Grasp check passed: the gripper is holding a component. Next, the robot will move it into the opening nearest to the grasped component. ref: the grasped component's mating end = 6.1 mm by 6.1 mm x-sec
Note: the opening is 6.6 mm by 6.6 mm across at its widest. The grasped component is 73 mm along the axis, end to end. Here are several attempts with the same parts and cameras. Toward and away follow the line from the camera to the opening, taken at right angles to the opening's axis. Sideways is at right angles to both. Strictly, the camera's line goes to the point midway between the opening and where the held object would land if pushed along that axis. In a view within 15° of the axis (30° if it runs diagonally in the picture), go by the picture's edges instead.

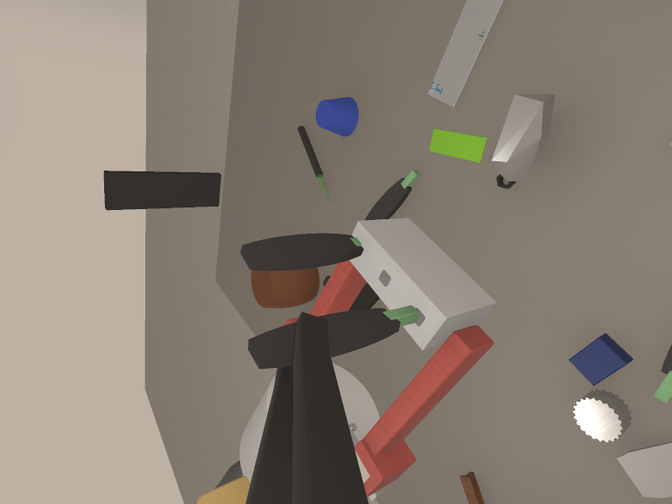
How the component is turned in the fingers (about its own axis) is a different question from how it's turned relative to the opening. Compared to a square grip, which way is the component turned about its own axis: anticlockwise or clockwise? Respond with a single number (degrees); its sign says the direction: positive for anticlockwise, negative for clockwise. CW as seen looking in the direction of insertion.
+19

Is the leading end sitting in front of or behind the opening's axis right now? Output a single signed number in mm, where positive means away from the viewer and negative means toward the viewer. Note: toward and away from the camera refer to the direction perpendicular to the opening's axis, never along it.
+1.0

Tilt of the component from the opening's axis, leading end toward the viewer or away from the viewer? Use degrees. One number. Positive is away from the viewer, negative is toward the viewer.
-6

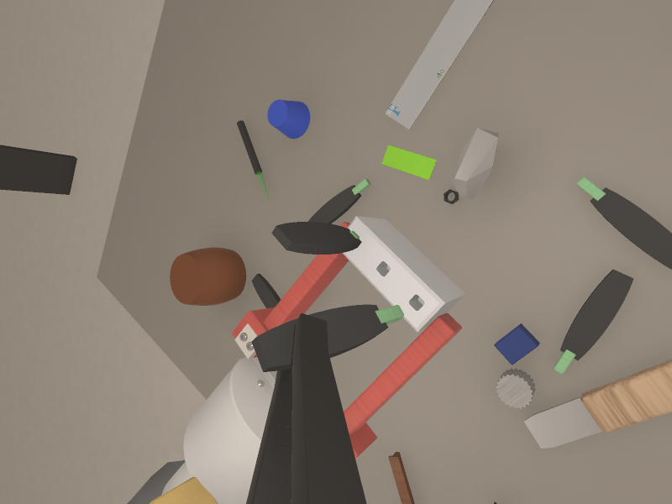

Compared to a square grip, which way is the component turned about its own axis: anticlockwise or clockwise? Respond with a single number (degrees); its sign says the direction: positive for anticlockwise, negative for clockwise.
-13

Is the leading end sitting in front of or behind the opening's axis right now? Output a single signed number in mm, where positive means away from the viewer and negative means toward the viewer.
+1.9

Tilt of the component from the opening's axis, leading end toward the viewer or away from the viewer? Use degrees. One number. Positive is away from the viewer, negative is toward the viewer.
-15

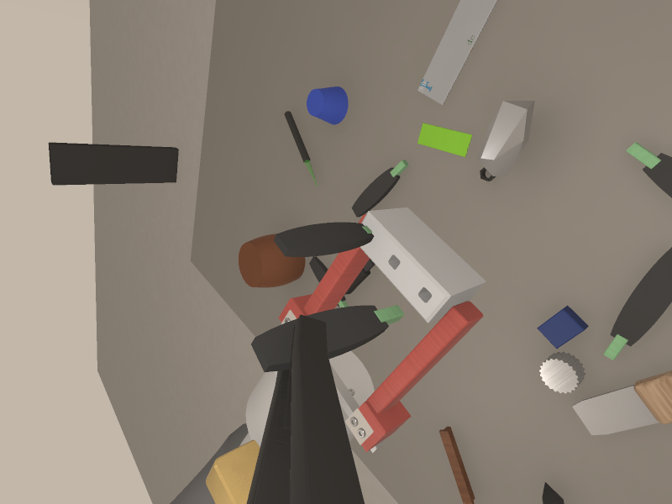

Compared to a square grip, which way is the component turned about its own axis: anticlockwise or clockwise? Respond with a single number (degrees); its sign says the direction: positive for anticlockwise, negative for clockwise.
-4

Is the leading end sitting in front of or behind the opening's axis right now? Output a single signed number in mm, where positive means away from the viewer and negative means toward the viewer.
-1.8

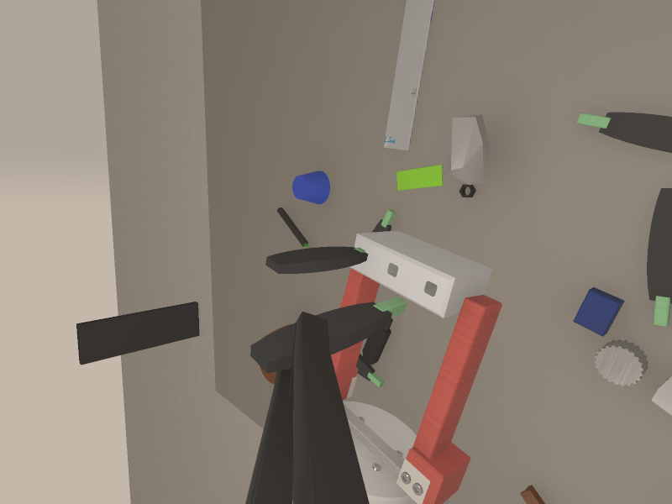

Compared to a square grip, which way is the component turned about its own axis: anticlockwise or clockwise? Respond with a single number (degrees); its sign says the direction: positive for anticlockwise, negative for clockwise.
+24

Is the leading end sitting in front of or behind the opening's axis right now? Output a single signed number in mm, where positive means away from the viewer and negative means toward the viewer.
+1.9

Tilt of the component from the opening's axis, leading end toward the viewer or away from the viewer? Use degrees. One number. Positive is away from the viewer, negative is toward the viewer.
-4

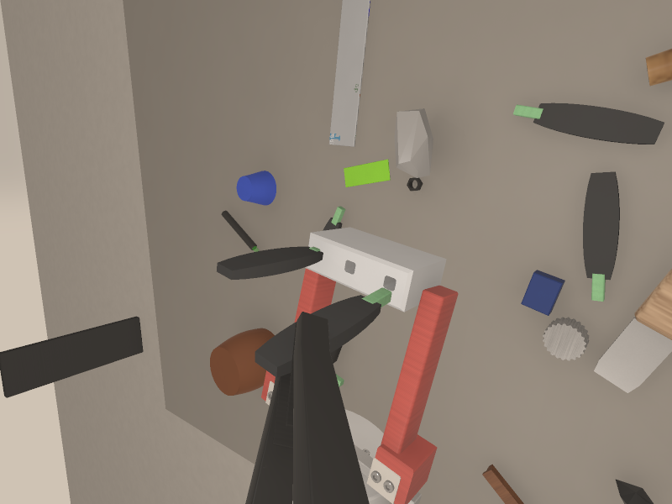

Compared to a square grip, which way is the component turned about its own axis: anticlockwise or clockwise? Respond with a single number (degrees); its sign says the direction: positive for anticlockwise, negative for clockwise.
+24

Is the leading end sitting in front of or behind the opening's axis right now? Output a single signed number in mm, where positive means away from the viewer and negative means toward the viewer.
-0.5

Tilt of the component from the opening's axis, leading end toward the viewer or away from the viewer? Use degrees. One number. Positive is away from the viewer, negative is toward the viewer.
-4

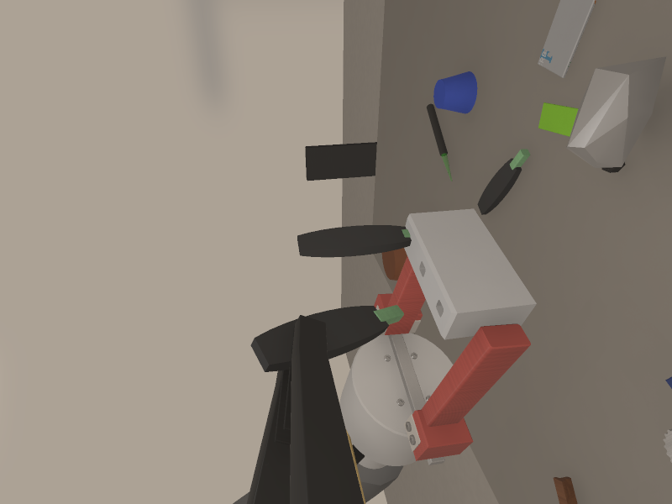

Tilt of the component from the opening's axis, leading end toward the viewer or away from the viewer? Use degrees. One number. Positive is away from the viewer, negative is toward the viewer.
+33
